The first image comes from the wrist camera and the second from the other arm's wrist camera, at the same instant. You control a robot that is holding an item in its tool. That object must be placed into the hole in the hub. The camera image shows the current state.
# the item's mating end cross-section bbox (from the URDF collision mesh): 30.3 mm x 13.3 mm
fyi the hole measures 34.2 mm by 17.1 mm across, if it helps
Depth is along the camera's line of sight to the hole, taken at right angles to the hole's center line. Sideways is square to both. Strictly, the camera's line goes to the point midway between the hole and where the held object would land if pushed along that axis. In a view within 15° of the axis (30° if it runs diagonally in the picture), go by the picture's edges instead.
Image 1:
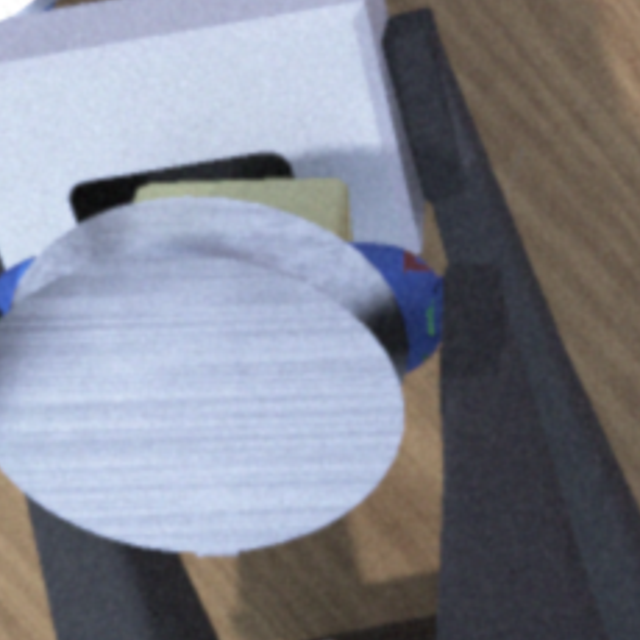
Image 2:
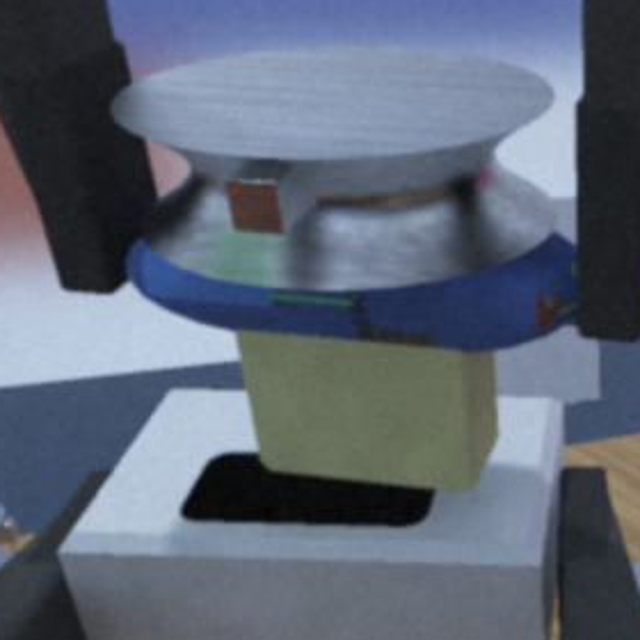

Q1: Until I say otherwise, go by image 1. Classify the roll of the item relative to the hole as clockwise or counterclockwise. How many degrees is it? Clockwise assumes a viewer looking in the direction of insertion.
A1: clockwise, 8.1 degrees
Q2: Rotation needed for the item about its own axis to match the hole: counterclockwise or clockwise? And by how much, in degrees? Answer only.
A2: counterclockwise, 8.1 degrees
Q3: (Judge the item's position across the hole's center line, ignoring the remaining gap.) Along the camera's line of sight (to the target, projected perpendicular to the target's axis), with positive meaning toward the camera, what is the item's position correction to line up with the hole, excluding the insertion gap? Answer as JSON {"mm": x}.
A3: {"mm": -6}
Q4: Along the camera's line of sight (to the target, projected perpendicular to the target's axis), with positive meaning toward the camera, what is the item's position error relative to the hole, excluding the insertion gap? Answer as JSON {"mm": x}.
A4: {"mm": 6}
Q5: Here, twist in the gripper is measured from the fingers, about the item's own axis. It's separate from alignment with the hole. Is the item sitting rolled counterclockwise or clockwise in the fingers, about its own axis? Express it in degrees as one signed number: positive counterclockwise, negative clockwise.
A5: 0.4
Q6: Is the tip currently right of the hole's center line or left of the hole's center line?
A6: right
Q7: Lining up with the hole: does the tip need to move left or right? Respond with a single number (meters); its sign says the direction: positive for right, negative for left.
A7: -0.008
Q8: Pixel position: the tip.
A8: (248, 219)
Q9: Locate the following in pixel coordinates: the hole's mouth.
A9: (189, 217)
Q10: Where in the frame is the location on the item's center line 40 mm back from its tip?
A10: (202, 371)
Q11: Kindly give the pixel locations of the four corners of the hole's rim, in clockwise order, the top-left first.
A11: (61, 184), (286, 147), (314, 248), (98, 283)
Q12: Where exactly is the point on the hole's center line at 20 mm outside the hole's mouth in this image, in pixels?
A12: (164, 283)
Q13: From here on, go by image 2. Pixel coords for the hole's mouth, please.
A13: (314, 487)
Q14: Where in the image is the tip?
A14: (382, 454)
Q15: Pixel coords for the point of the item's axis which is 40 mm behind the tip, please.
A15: (345, 169)
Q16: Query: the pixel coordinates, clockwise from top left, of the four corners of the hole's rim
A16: (213, 450), (445, 456), (425, 528), (171, 521)
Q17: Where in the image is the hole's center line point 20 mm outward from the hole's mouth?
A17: (292, 361)
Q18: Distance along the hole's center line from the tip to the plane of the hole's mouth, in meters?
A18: 0.005 m
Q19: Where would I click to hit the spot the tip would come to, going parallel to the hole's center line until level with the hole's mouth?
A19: (386, 487)
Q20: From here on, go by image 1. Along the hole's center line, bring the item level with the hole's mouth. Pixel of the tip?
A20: (253, 203)
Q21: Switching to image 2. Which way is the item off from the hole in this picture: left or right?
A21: right
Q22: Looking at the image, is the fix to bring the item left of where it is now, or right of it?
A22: The fix is to bring it left.
